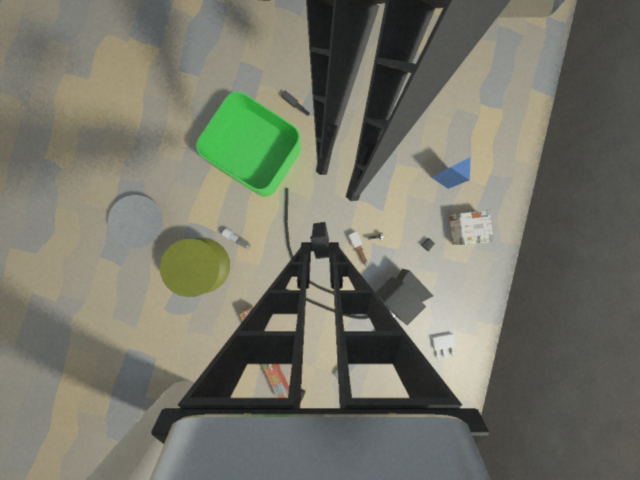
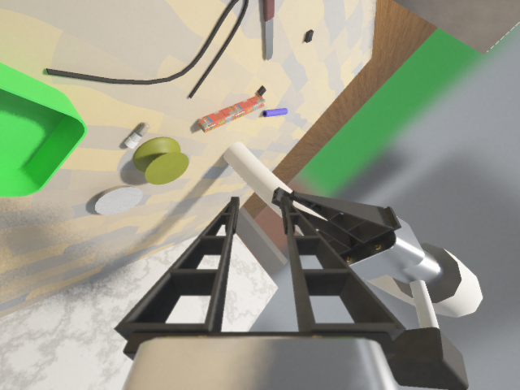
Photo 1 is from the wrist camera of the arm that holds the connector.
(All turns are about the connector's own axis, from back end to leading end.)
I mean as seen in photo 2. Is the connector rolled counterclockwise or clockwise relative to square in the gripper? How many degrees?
Clockwise, 11°

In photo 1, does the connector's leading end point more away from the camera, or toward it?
Away

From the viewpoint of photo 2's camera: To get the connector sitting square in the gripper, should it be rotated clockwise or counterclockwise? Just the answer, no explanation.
Counterclockwise
